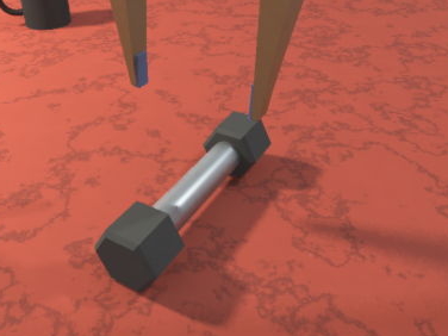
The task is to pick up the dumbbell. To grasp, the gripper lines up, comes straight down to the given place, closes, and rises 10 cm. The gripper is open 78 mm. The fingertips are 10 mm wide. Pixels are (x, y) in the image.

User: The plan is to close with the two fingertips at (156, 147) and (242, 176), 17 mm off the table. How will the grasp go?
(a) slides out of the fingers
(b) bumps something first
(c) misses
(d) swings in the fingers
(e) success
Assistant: d
